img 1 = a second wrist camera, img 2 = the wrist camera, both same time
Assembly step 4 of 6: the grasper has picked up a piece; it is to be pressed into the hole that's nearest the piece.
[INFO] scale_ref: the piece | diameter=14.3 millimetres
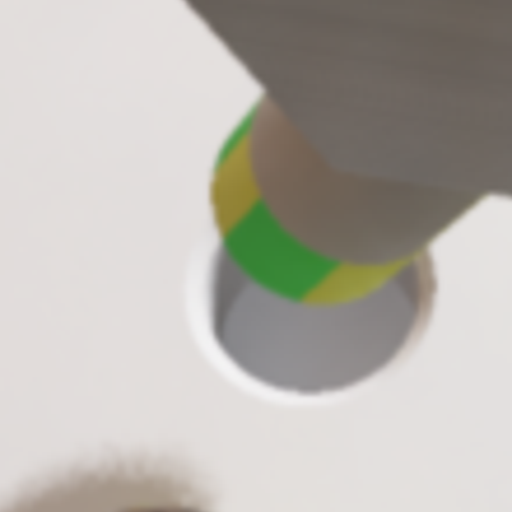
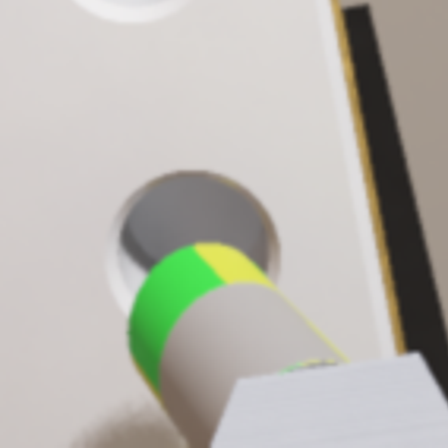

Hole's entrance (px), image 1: (310, 285)
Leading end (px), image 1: (312, 202)
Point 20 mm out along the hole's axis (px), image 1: (292, 174)
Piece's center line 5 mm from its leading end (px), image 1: (335, 179)
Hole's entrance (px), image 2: (193, 257)
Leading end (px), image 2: (197, 320)
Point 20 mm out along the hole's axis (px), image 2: (188, 356)
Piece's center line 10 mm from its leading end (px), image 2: (235, 365)
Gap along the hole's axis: 14.6 mm
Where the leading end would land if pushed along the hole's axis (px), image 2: (200, 251)
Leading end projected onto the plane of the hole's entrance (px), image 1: (323, 281)
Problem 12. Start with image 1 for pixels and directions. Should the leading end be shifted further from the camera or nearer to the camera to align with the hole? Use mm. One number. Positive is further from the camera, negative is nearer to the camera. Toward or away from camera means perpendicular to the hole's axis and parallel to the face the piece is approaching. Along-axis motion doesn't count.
-0.2
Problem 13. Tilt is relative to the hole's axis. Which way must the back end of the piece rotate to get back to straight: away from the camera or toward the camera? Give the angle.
Away from the camera, 8°
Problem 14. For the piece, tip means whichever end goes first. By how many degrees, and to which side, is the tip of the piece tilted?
20° to the left
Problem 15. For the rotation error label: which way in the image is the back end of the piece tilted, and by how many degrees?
Right, 20°
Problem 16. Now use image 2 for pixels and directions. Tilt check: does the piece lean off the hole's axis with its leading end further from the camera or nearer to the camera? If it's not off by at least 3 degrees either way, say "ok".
Further
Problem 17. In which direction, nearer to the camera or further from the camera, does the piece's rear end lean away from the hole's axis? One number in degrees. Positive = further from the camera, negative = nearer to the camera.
-4
